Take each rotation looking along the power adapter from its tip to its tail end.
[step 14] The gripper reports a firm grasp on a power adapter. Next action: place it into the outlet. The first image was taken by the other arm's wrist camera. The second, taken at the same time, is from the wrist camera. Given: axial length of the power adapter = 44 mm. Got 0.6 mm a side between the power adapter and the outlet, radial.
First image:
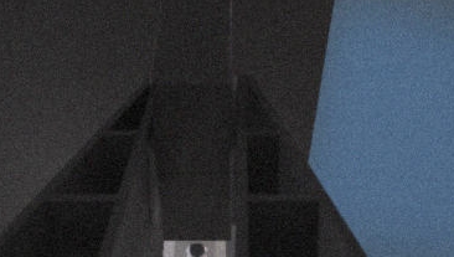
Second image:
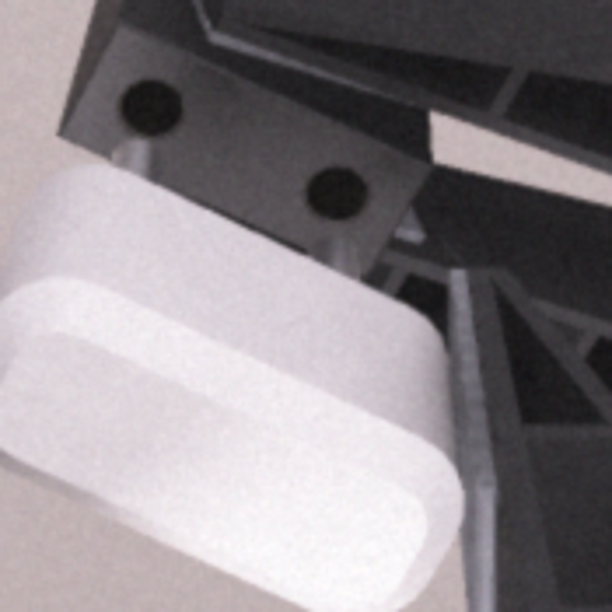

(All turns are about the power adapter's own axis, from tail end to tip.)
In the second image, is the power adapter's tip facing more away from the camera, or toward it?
away
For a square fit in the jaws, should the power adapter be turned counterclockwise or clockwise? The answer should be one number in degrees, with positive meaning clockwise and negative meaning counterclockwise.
28
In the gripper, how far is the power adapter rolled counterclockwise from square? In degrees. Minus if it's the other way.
28
